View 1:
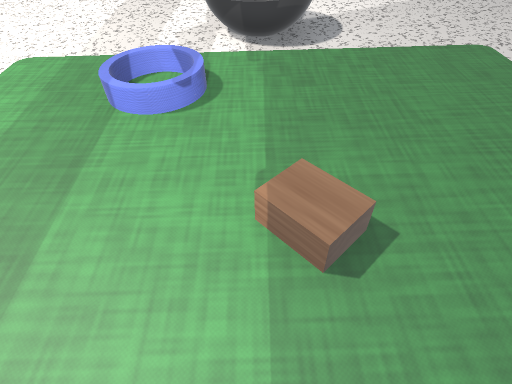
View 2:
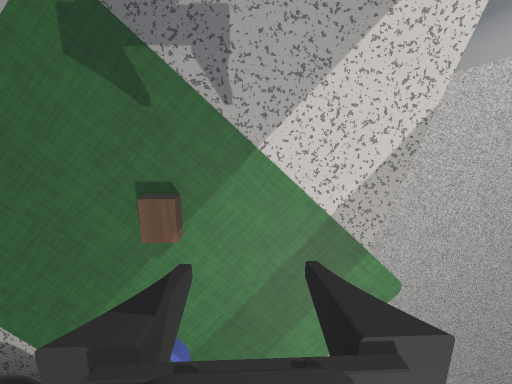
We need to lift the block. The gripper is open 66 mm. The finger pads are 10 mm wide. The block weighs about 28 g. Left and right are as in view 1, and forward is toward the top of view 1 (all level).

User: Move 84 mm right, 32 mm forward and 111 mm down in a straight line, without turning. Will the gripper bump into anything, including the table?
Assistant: No
